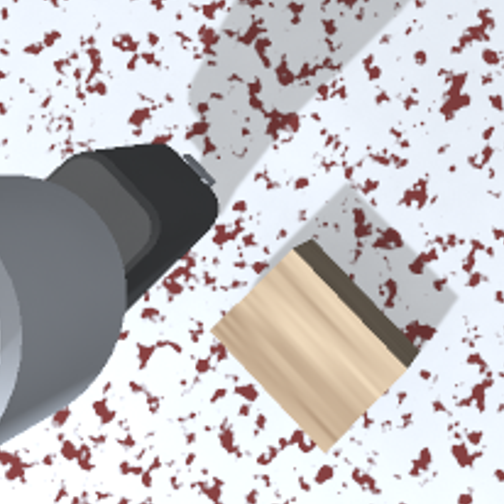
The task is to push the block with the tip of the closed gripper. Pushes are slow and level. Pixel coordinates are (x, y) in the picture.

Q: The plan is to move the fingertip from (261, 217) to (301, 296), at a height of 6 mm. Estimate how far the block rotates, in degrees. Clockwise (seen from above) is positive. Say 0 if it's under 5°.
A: 0
